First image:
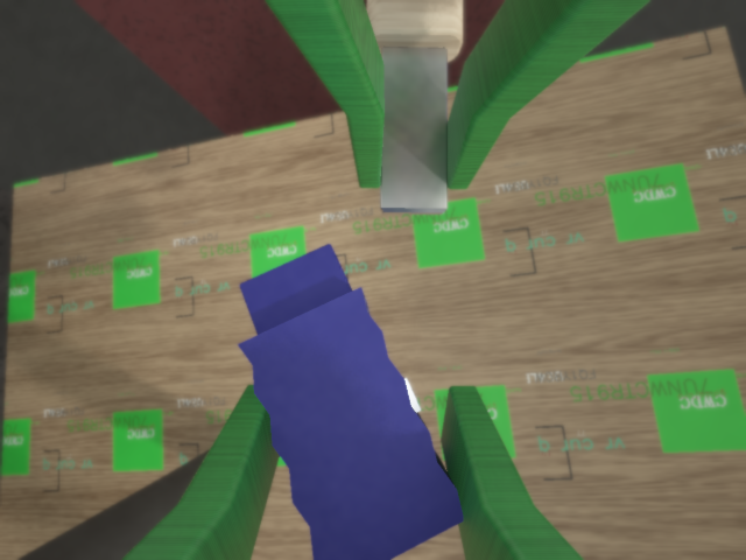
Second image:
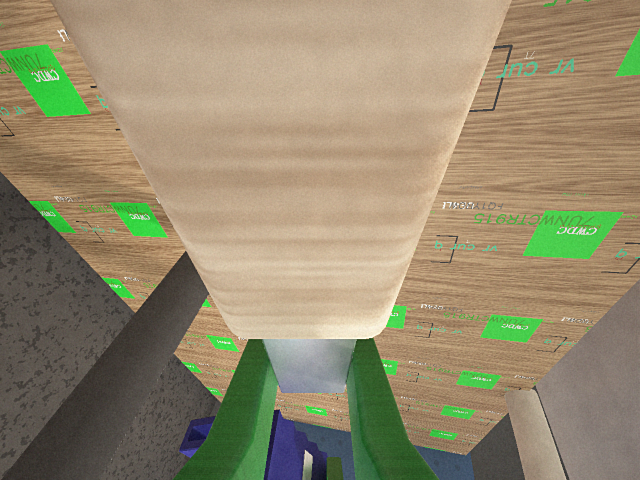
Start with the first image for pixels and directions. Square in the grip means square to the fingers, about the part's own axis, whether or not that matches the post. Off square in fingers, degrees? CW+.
-3.1°

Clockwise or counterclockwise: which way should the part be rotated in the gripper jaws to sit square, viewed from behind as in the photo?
Clockwise

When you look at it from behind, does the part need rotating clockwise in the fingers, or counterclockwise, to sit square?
clockwise

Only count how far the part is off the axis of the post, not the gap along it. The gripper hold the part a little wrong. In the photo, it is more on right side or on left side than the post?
Left side

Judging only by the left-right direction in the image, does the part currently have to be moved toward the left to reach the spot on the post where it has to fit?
No

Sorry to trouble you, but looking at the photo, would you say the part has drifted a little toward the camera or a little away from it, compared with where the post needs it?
toward

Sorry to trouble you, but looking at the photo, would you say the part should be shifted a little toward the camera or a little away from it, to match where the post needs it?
away

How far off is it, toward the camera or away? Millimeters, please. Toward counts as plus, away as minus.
+6.2 mm

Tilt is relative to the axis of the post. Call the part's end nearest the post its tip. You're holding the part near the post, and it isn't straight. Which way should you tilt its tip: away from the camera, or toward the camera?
toward

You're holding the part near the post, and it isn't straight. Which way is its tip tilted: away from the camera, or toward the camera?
away

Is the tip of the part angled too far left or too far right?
Too far left

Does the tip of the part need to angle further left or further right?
Further right

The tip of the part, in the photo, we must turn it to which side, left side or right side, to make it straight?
right
